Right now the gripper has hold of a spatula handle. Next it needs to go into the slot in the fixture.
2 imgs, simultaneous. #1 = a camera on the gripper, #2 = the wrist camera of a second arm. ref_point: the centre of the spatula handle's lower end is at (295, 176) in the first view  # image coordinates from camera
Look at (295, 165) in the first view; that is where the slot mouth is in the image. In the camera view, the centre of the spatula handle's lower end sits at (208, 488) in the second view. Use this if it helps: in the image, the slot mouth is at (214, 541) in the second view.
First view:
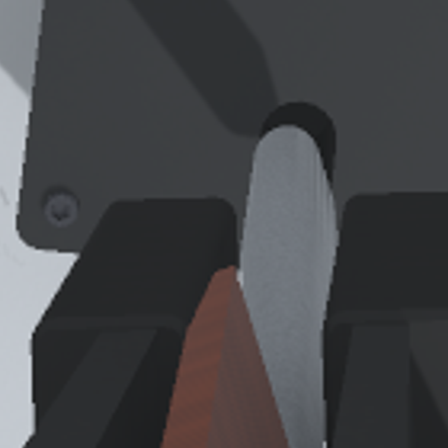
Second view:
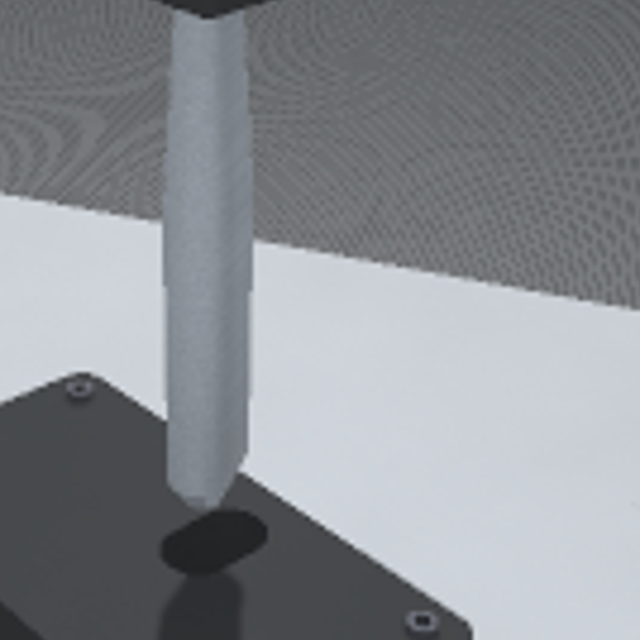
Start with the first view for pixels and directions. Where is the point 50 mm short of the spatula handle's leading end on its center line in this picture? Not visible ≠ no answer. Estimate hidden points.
(289, 331)

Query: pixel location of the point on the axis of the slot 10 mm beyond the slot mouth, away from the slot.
(293, 193)

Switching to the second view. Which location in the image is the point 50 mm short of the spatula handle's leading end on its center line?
(208, 116)

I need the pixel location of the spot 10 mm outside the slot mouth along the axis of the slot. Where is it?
(218, 479)

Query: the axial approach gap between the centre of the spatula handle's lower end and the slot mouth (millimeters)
9 mm

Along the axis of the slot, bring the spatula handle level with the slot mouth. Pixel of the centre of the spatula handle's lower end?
(204, 546)

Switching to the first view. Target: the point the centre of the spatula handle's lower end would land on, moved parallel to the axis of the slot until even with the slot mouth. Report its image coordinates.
(296, 151)

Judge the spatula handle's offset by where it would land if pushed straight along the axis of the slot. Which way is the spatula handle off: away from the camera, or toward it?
toward

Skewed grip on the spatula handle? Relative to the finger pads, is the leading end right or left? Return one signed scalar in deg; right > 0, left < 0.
-5

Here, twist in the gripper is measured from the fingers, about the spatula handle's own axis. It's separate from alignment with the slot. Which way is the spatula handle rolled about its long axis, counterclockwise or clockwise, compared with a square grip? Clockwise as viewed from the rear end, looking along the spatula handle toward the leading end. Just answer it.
counterclockwise

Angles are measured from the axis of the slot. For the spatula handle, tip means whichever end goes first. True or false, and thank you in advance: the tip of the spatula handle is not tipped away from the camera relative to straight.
False

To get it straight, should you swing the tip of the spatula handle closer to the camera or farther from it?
closer

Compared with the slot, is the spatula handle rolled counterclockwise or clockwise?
counterclockwise
